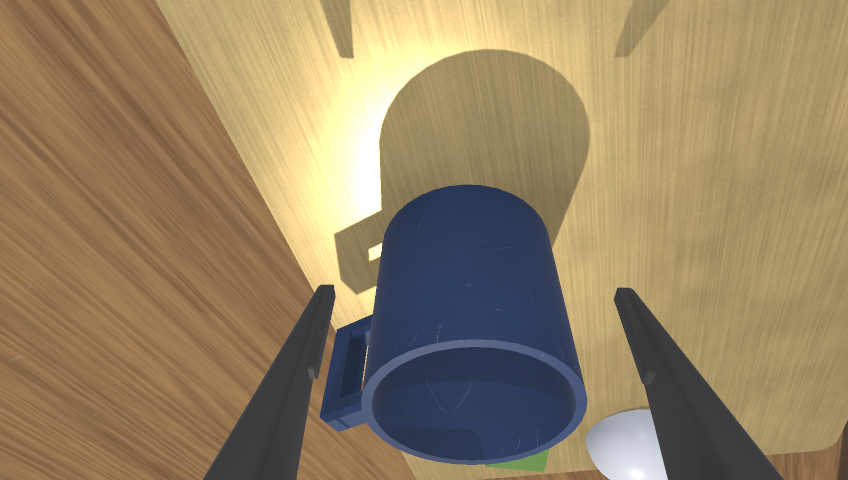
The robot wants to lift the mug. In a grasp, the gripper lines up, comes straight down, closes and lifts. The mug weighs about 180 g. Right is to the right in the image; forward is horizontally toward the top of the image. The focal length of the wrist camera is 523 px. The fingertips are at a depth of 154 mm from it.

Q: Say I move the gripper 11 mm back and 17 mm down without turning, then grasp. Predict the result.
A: It slips out as the fingers close.

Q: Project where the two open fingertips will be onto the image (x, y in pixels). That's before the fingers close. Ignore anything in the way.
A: [345, 276] and [592, 279]

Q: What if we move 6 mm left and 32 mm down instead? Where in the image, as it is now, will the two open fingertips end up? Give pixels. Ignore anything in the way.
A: [331, 222] and [573, 223]

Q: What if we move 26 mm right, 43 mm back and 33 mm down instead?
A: [424, 306] and [634, 308]
